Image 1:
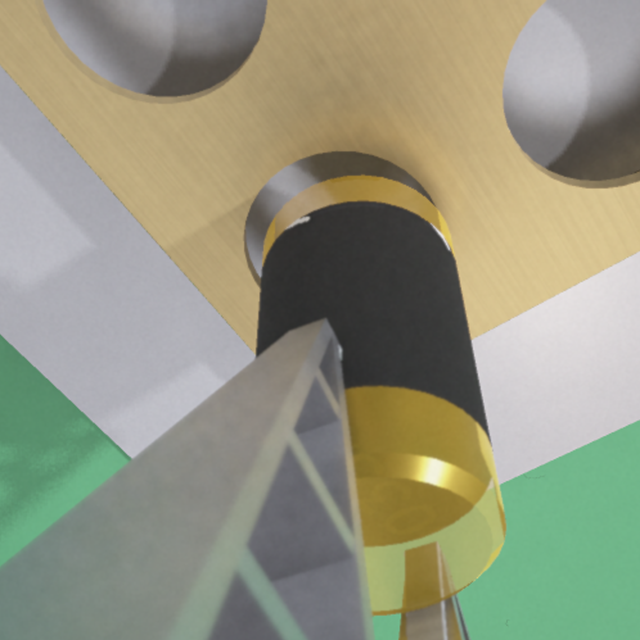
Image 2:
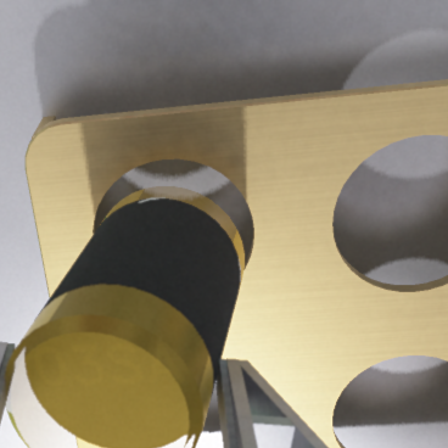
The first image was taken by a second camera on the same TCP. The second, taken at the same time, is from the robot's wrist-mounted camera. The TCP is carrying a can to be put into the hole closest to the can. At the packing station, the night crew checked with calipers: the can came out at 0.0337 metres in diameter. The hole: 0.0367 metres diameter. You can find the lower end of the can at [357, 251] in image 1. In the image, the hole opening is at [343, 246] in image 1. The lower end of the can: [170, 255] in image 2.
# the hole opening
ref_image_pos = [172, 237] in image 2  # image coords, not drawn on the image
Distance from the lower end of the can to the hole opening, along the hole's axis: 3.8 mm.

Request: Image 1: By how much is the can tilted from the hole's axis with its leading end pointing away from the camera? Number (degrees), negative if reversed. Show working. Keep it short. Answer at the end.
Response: If it were straight, the can would be seen about 28° from end-on
It's seen about 36° from end-on
Its tail end leans 36 - 28 = 8° further from the camera, so its leading end points nearer to the camera
So: -8
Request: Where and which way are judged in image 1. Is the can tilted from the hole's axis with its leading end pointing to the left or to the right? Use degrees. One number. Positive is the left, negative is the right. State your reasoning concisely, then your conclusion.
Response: Leading end at [357, 251]
50 mm back along its center line: [370, 462]
If it were straight, that would be at [355, 425]
The difference has a component of 16.9 px to the right
At about 7.33 px/mm, that's 16.9 / 7.33 = 2.3 mm
Its tail end leans asin(2.3 / 50) = 3° that way, so its leading end points to the left
So: 3
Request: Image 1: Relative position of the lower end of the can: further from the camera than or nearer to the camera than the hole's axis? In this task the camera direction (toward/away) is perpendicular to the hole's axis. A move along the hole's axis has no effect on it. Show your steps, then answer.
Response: Image 1: leading end at [357, 251], hole at [343, 246]
Image 2: leading end at [170, 255], hole at [172, 237]
Let g be the gap along the axis, d the offset away from image 1's camera, and s the offset to the right in image 1
s ≈ 2.5 mm
In image 1 it looks 0.8 mm out along the axis: 0.46 g + 0.89 d - 0.01 s = 0.8
In image 2 it looks 4.0 mm out along the axis: 0.4 g - 0.39 d + 0.83 s = 4.0
Solving: g = 3.8 mm, d = -1.0 mm
So: nearer
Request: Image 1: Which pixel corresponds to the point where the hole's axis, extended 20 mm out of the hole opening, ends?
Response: [341, 302]
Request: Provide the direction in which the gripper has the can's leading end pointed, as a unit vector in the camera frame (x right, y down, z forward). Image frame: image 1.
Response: [-0.04, -0.68, 0.73]
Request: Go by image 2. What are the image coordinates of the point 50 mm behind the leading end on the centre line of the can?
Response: [119, 366]
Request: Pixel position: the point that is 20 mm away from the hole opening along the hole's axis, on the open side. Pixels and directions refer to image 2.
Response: [169, 276]
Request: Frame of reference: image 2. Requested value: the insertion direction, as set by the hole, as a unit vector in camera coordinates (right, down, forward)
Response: [0.09, -0.52, 0.85]
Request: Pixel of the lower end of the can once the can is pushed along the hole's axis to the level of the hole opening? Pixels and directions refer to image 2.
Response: [171, 248]
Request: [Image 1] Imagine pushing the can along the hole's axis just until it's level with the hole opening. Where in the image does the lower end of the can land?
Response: [357, 241]
